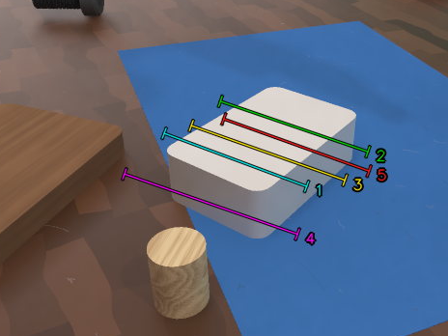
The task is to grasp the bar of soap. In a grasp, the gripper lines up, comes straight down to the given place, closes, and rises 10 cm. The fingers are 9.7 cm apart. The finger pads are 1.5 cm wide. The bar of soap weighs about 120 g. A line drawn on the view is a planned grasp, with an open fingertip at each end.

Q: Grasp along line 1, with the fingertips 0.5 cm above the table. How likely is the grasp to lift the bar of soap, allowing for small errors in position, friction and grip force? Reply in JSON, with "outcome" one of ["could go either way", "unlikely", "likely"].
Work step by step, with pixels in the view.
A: Open fingertips: (164, 133) and (306, 186)
Way in: a finger hits the bar of soap at (323, 144).
Answer: {"outcome": "unlikely"}
